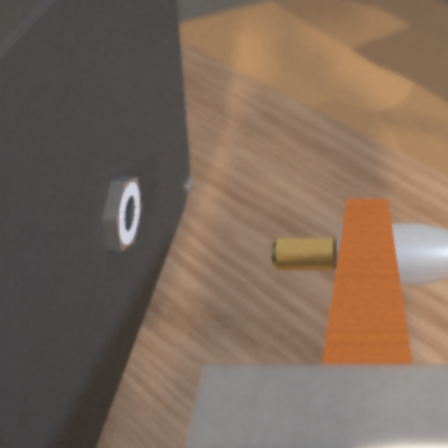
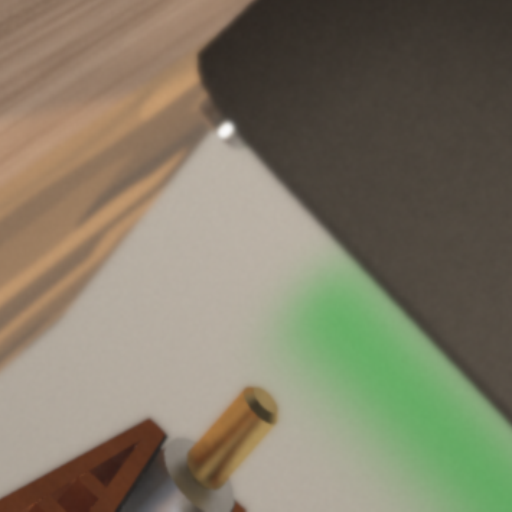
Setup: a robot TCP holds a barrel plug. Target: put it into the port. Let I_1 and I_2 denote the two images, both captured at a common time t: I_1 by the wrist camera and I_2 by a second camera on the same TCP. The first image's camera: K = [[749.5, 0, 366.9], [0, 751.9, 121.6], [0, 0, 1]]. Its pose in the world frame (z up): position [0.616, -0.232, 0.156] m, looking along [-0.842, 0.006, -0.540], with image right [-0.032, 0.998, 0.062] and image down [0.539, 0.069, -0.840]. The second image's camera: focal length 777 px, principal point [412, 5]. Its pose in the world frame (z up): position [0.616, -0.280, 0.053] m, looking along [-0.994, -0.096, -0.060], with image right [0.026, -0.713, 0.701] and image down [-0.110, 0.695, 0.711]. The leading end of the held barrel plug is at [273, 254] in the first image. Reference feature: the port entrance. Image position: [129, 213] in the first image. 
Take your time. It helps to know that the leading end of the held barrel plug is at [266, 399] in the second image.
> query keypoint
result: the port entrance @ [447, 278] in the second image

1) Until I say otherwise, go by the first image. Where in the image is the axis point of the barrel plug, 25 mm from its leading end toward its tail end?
[420, 254]
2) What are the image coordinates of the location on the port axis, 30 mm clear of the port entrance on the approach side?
[309, 225]
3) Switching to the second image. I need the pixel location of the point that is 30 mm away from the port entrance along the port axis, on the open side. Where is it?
[263, 468]
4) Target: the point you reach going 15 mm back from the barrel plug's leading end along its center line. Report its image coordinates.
[176, 502]
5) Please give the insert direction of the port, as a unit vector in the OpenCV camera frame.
[0.71, -0.69, 0.10]
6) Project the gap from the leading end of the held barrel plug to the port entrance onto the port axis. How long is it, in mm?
24.1 mm
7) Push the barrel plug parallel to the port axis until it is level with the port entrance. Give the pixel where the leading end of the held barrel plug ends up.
[415, 247]
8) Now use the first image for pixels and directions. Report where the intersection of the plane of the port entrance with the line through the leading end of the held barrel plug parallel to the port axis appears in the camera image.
[130, 244]
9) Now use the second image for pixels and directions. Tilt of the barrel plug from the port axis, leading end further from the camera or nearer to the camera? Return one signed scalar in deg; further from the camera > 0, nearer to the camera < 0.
-2.5
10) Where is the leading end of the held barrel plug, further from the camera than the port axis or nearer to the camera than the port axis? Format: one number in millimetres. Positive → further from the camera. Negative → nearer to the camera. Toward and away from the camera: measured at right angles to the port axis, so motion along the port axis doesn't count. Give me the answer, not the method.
-2.5
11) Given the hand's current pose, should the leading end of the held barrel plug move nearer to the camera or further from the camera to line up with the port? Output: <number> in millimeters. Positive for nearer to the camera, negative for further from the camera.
-2.5
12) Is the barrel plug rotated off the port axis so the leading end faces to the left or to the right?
Left
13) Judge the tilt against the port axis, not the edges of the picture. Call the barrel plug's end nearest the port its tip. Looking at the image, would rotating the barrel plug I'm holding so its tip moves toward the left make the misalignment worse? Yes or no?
Yes
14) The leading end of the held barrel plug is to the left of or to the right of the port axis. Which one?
Left
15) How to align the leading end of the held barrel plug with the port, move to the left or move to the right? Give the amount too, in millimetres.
Right, 5.2 mm
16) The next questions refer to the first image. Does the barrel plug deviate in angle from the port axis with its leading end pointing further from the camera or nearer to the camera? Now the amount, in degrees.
Further, 1.0 degrees
